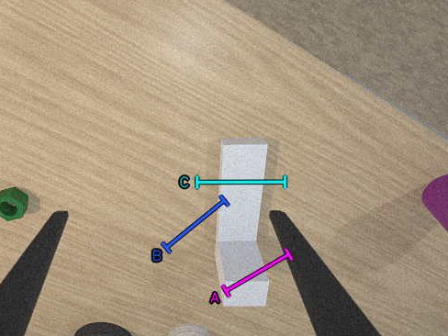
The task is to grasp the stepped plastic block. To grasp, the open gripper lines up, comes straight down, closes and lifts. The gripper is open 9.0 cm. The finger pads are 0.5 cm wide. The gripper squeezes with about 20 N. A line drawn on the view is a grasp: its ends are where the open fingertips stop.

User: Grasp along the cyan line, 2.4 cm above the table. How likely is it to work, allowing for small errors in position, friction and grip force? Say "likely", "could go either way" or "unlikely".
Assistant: unlikely
